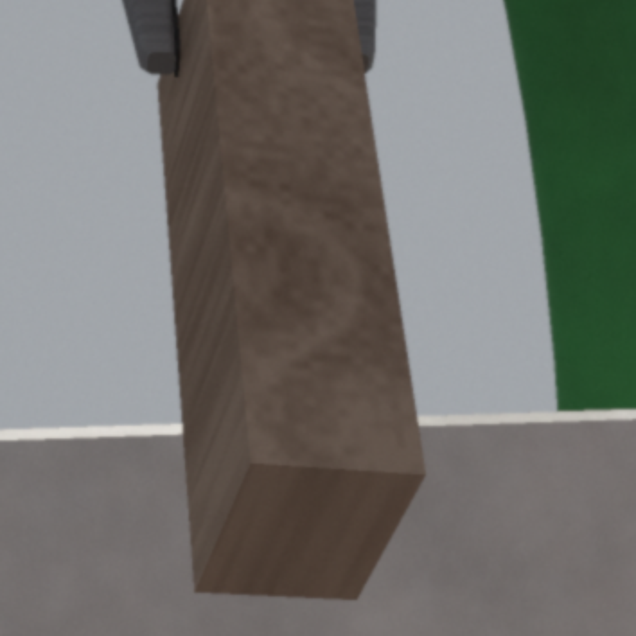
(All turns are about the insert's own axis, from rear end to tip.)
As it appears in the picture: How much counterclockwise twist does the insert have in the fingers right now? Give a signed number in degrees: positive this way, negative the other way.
-9
